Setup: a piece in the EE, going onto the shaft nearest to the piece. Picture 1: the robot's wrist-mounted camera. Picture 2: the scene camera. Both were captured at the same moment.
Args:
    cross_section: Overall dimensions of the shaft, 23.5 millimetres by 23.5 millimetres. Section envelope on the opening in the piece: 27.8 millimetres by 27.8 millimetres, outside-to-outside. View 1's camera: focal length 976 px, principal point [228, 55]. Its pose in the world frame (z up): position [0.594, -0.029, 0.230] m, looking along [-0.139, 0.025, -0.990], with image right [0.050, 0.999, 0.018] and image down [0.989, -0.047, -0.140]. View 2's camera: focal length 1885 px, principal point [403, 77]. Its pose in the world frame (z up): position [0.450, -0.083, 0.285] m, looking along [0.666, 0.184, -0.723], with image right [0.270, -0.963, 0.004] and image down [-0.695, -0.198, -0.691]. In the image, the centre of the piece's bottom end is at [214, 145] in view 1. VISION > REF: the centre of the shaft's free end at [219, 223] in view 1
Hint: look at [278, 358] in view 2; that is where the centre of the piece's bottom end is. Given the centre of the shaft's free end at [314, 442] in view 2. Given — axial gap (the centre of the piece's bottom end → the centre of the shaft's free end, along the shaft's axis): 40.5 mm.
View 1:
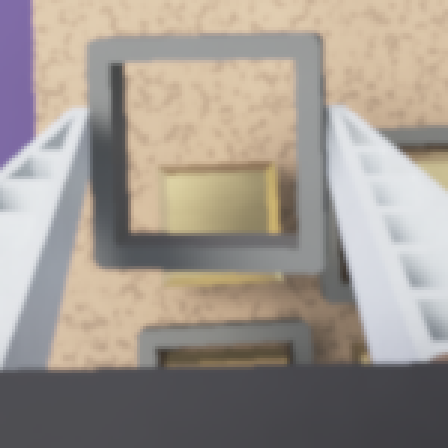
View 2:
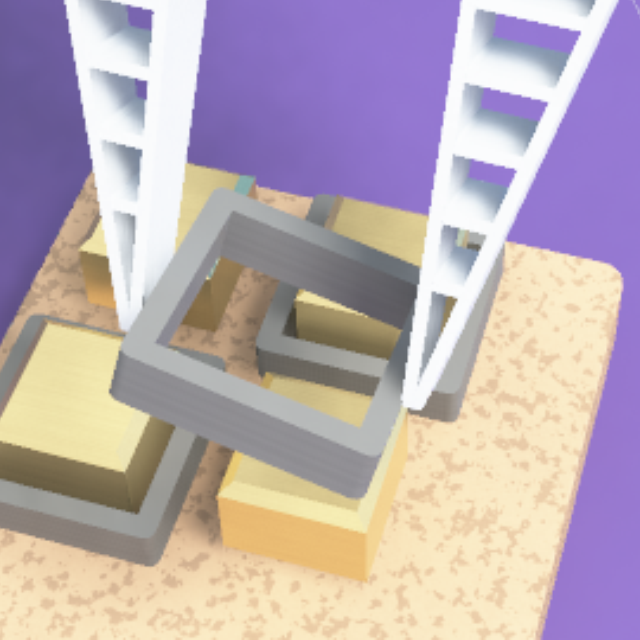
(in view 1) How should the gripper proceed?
Swing the piece's tail end 11 degrees to the right and 12 degrees toward the top of the picture, pivoting on its leading end. Shift the piece 13.3 mm toward the bottom of the picture. Then push it straight on.
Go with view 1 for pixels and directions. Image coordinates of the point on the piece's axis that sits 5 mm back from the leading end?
[207, 150]
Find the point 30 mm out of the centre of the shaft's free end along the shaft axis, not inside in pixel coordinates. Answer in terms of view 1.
[220, 229]
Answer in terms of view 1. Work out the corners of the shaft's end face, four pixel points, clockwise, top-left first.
[167, 175], [266, 171], [271, 271], [171, 277]
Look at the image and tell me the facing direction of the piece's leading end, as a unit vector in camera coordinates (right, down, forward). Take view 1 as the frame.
[0.18, -0.06, 0.98]
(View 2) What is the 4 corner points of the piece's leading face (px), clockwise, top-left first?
[204, 229], [435, 323], [361, 505], [104, 397]
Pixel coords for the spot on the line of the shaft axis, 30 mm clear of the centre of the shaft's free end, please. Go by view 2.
[307, 326]
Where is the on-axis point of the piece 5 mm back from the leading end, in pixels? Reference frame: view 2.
[286, 333]
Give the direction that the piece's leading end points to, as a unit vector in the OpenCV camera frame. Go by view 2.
[-0.26, 0.75, 0.60]
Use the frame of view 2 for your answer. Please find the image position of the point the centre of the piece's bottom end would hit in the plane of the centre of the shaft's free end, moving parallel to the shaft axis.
[290, 517]
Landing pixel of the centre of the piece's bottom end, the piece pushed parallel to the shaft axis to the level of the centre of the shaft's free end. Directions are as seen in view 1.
[213, 155]
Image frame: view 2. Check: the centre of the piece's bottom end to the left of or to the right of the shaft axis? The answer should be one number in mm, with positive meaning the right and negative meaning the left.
-4.3
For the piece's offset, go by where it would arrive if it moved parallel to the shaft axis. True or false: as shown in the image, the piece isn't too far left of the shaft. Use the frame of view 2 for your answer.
False
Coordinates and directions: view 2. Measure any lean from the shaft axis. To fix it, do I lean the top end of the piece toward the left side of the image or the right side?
Left side
